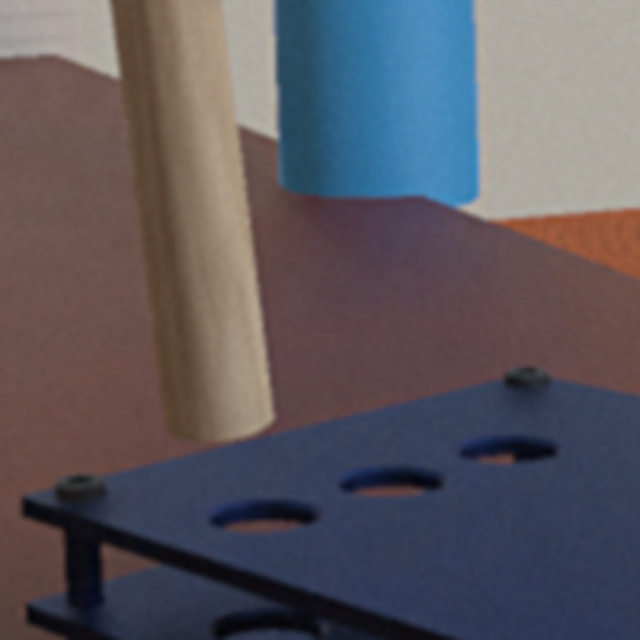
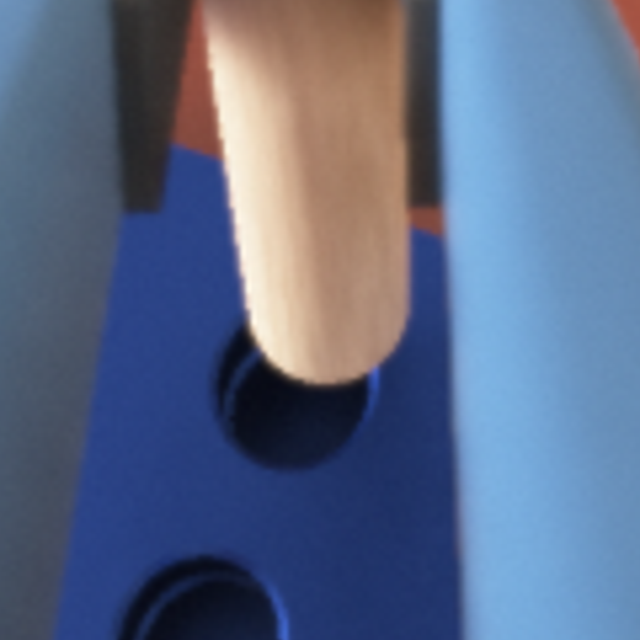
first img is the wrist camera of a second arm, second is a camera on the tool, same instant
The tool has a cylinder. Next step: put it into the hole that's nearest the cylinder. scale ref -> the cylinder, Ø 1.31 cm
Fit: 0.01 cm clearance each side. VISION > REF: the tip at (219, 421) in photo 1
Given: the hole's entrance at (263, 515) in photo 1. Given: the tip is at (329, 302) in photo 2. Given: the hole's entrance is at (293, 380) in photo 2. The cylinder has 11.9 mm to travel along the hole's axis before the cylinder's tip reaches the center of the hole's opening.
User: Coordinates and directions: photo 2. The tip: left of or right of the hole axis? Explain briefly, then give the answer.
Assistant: Tip at (329, 302), hole at (293, 380)
Gap along the axis ≈ 11.9 mm
Pushed straight in, it lands at (335, 337)
Its miss has a component of 41.2 px right
Scale that way ≈ 11.54 px/mm
Offset = 41.2 / 11.54 = 3.6 mm
Answer: Right

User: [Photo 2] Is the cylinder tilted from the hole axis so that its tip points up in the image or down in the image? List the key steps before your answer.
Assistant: Tip at (329, 302)
30 mm back along its center line: (314, 137)
If it were straight, that would be at (308, 194)
The difference has a component of 58.6 px up in the image
At about 13.98 px/mm, that's 58.6 / 13.98 = 4.2 mm
Its top leans asin(4.2 / 30) = 8° that way, so its tip points down in the image
Answer: Down

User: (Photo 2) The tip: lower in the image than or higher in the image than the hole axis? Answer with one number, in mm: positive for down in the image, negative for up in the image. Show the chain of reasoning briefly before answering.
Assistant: Tip at (329, 302), hole at (293, 380)
Gap along the axis ≈ 11.9 mm
Pushed straight in, it lands at (335, 337)
Its miss has a component of 42.3 px up in the image
Scale that way ≈ 12.19 px/mm
Offset = 42.3 / 12.19 = 3.5 mm
Answer: -3.5
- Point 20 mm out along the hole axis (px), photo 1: (256, 352)
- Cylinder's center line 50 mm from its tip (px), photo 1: (167, 17)
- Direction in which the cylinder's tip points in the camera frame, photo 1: [0.12, 0.98, 0.16]
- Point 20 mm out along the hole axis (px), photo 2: (277, 322)
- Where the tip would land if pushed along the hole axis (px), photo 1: (223, 519)

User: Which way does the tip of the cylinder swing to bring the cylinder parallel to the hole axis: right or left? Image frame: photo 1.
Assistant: Left

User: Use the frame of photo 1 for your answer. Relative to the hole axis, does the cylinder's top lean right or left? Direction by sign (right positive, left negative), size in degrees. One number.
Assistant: -5
